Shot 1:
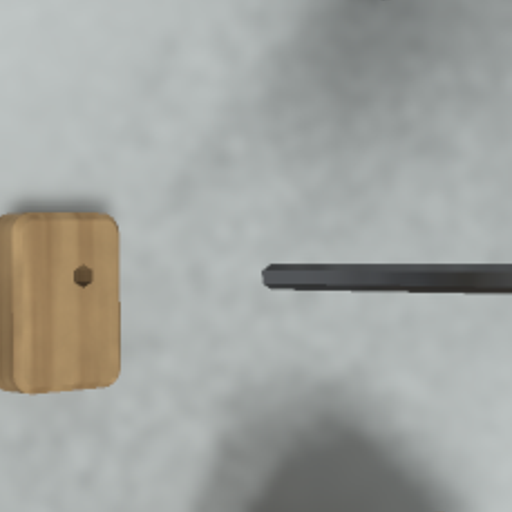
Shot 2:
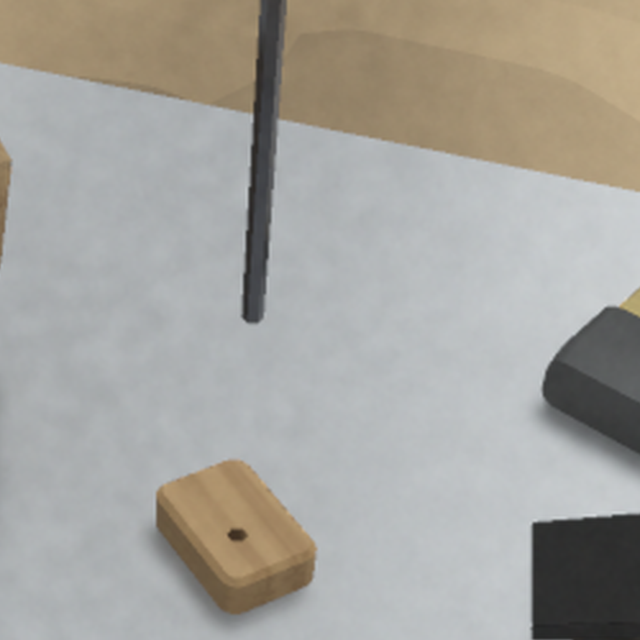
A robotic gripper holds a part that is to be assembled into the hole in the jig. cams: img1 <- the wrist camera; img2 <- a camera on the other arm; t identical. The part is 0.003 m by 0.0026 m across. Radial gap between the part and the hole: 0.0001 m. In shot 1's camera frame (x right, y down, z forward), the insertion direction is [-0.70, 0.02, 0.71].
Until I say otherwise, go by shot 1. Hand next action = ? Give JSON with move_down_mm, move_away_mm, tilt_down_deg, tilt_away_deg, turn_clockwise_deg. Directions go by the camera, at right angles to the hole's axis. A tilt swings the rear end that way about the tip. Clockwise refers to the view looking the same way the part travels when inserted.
{"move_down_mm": 0.1, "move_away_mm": 0.0, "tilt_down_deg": 0, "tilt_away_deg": 0, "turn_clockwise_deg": 0}
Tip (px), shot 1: (269, 276)
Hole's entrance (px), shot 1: (83, 276)
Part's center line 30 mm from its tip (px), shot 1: (452, 278)
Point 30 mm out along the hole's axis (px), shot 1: (211, 276)
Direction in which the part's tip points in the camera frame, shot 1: [-0.70, 0.02, 0.71]
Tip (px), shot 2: (252, 318)
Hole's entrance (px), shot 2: (237, 534)
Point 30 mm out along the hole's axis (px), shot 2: (247, 384)
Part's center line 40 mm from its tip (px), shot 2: (271, 37)
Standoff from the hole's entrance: 0.0415 m
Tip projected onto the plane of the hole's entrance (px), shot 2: (237, 535)
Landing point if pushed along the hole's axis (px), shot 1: (83, 275)
